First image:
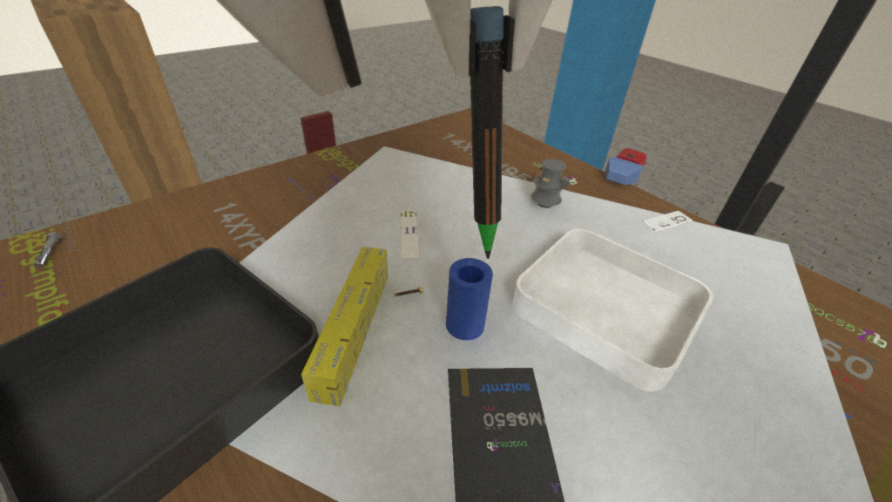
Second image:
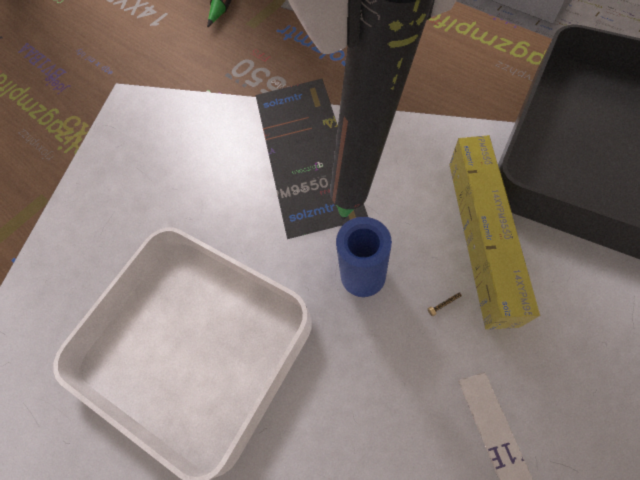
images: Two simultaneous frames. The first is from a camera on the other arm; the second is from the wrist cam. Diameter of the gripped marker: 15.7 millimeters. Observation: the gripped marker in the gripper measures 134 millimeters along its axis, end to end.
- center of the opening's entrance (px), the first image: (471, 272)
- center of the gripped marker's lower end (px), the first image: (488, 258)
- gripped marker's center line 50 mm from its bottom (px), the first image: (487, 183)
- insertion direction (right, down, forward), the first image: [-0.04, 0.77, 0.64]
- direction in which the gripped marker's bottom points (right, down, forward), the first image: [0.06, 0.84, 0.54]
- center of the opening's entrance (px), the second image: (363, 241)
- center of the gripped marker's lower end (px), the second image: (343, 218)
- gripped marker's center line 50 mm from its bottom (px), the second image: (355, 164)
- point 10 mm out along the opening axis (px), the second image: (363, 232)
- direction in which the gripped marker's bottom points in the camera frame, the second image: [-0.03, 0.33, 0.94]
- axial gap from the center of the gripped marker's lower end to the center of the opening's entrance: 17.7 mm
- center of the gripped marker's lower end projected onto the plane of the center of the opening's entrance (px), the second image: (344, 234)
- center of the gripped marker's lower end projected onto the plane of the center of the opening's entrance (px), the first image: (485, 279)
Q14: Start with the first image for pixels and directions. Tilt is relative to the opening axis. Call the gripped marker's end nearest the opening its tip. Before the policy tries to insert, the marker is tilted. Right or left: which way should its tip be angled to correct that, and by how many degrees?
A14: Left, 7 degrees
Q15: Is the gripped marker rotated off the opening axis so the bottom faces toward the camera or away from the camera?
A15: toward
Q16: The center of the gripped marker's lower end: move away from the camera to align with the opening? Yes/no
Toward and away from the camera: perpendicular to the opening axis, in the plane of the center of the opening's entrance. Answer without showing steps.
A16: yes
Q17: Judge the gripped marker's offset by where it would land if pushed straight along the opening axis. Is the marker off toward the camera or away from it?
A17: toward
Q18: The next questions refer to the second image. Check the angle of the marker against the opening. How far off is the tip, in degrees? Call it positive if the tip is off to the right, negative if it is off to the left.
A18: -7°
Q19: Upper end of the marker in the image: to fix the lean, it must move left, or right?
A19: left
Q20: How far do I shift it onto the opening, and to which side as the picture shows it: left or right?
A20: 9.7 mm to the right
